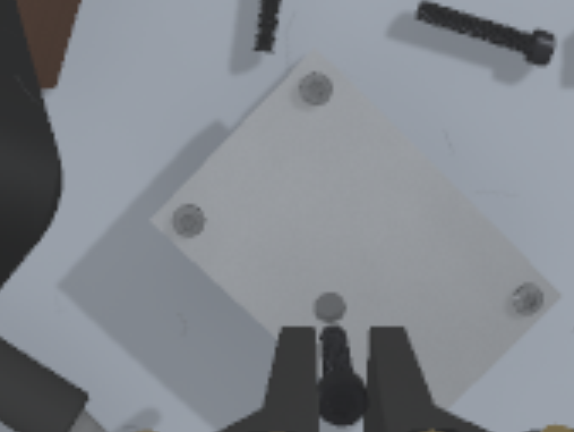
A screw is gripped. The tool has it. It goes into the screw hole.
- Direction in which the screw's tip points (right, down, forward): [0.00, -0.12, 0.99]
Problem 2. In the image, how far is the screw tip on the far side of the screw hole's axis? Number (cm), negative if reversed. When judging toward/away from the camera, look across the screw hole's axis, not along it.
+0.16
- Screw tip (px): (333, 336)
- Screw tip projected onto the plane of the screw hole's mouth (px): (330, 315)
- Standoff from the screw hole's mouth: 1.29 cm
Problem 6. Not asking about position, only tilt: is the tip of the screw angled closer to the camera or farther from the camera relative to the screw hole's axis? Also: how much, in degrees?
0 deg
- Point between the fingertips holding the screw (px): (340, 385)
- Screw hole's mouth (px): (329, 307)
